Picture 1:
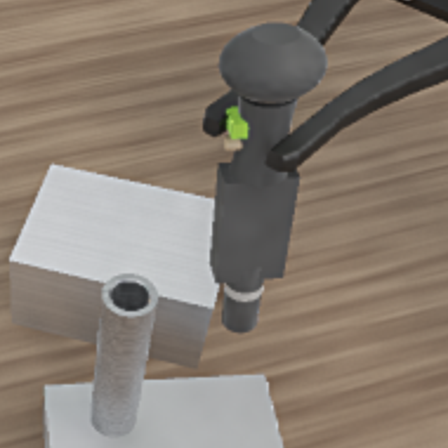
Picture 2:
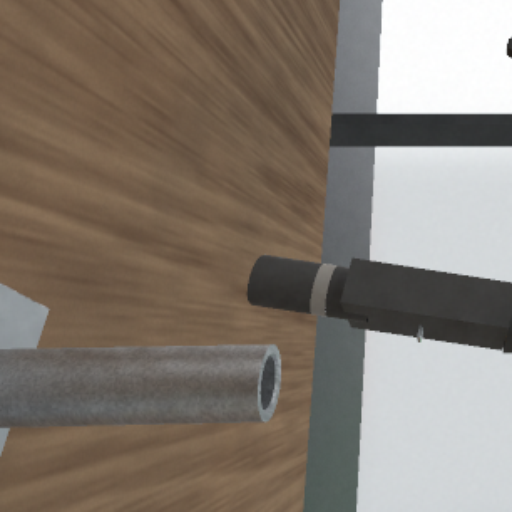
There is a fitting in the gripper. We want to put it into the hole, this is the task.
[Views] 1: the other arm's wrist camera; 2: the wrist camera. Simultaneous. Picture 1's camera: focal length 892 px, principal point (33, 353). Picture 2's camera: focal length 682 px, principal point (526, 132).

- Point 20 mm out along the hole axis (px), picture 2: (398, 380)
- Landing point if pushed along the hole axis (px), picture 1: (237, 328)
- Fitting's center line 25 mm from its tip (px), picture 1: (252, 219)
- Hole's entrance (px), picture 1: (130, 294)
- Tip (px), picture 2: (256, 279)
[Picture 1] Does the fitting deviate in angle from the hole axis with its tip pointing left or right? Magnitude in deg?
6° right
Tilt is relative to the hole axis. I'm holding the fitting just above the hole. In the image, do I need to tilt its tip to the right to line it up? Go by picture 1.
No
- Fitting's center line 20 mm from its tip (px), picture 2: (399, 301)
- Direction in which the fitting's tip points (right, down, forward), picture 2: [-0.99, -0.16, -0.03]
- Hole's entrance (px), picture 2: (270, 382)
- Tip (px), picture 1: (239, 321)
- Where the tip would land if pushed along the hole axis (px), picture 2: (241, 279)
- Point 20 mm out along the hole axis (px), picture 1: (139, 226)
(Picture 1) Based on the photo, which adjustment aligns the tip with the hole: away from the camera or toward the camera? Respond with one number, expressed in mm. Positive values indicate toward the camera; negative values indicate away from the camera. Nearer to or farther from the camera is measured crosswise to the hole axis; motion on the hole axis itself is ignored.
-2.8
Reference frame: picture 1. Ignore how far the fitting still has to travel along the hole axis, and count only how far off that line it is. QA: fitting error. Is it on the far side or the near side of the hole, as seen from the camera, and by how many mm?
Near side, 2.8 mm
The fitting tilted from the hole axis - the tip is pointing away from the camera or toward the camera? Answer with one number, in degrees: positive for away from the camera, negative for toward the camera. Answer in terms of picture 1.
-7
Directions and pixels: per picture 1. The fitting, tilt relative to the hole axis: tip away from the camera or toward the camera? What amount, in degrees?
7° toward
